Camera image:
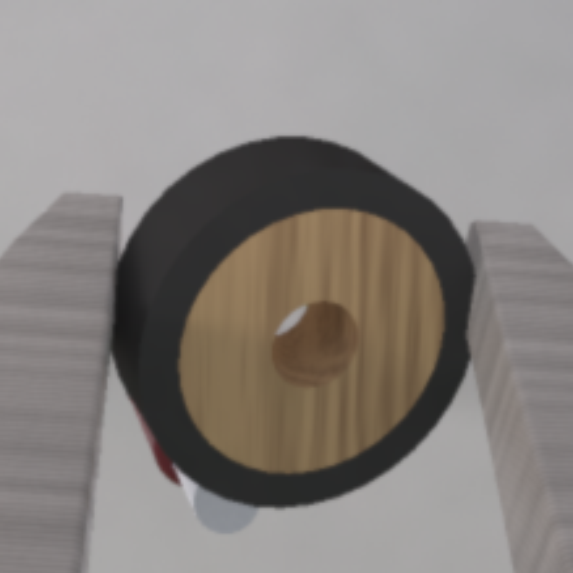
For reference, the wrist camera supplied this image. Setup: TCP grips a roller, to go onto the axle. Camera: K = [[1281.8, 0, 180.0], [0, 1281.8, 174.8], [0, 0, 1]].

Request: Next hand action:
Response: Tilt the roller's rear end 11° to the left and 14° toward the top of the picture, pivoting on its leading end. Shift the roller 4 mm to the left and 23 mm toward the bottom of the picture. Then push it straight on.

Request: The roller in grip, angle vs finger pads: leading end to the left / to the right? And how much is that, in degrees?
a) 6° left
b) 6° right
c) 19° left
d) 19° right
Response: c

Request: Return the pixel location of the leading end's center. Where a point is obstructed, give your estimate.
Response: [269, 297]

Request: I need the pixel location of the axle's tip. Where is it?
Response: [227, 500]

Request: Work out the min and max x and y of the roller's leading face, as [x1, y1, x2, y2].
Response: [106, 134, 421, 449]

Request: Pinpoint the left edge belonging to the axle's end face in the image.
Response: [193, 502]

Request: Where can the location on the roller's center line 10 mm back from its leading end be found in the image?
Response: [308, 337]

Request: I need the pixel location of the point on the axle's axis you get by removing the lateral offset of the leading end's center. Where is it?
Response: [235, 516]

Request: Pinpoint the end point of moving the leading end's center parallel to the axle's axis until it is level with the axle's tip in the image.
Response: [259, 290]

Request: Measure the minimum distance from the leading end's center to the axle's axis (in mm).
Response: 24
